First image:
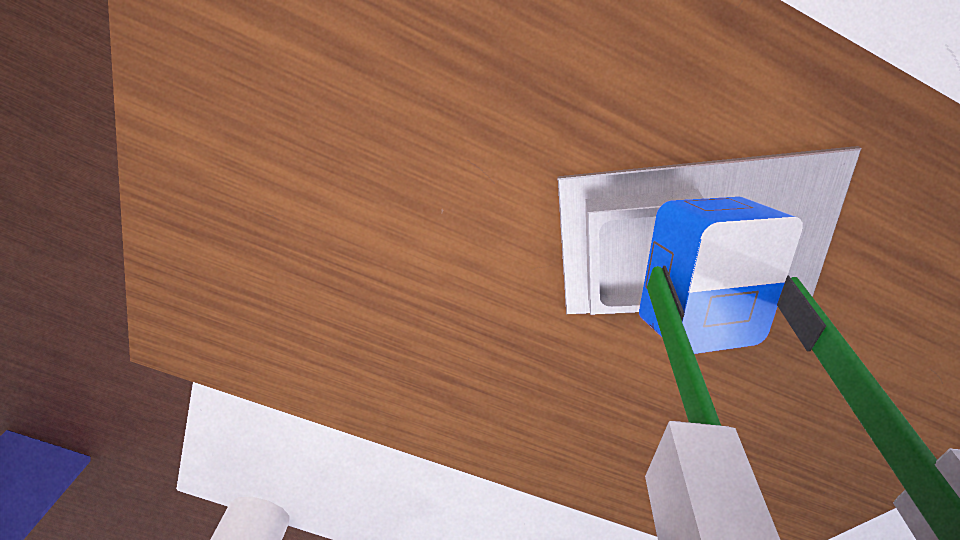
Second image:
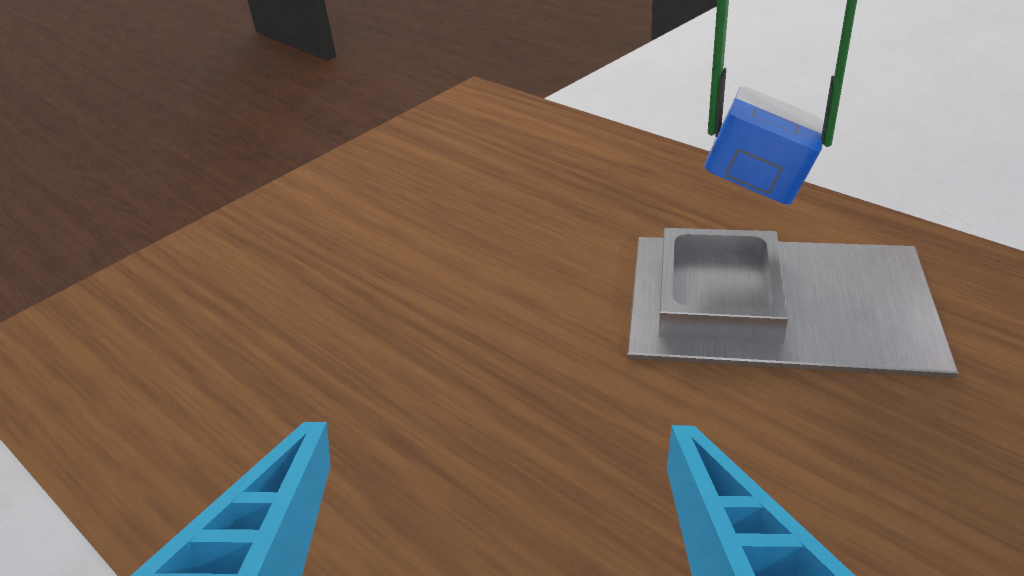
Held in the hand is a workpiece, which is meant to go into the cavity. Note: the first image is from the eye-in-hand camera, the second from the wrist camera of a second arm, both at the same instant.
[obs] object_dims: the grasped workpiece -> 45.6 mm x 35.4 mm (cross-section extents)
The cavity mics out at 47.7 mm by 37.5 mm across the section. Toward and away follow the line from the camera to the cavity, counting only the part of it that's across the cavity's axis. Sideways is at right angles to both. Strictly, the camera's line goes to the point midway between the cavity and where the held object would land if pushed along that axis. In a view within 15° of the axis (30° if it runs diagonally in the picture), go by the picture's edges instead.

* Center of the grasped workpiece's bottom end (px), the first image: (691, 260)
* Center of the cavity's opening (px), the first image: (642, 264)
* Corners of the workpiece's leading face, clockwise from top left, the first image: (658, 201), (750, 195), (719, 311), (636, 321)
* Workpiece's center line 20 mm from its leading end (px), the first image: (731, 285)
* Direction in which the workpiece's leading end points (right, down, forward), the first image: [-0.23, -0.41, 0.88]
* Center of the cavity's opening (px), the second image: (721, 269)
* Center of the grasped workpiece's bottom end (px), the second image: (751, 168)
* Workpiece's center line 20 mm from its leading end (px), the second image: (775, 123)
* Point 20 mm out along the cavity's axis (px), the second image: (725, 227)
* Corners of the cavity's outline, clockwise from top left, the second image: (674, 233), (766, 236), (774, 309), (672, 304)
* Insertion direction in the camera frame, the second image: [0.08, 0.78, 0.61]
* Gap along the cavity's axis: 32 mm
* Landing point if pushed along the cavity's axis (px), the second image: (744, 236)
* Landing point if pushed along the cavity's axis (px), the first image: (670, 216)

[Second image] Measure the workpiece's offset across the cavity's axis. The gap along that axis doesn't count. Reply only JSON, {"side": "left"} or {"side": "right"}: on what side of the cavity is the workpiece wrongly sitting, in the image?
{"side": "right"}

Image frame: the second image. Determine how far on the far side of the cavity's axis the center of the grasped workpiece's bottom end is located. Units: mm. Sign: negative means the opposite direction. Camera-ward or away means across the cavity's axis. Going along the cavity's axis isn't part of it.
24

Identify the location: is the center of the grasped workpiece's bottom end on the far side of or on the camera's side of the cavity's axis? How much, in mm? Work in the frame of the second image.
Far side, 24 mm

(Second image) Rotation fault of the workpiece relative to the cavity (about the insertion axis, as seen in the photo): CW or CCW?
CW

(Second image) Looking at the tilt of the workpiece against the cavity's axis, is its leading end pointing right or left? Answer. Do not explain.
Left

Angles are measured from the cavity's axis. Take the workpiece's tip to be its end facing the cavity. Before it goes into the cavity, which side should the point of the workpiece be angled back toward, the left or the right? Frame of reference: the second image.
It should be angled back toward the right.

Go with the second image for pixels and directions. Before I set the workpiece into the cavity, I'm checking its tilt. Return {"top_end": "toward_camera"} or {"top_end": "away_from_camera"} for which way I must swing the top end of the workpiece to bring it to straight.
{"top_end": "toward_camera"}

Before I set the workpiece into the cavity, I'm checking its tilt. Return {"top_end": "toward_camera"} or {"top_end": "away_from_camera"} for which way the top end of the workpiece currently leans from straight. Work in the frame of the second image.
{"top_end": "away_from_camera"}

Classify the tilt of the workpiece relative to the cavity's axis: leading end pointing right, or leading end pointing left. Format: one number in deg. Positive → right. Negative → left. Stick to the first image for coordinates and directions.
-22

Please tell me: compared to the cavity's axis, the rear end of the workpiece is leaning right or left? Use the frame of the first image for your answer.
Right

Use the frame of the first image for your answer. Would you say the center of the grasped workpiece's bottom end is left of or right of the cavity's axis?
Right

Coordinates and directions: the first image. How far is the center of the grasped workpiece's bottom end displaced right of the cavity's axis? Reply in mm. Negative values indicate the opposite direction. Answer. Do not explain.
17
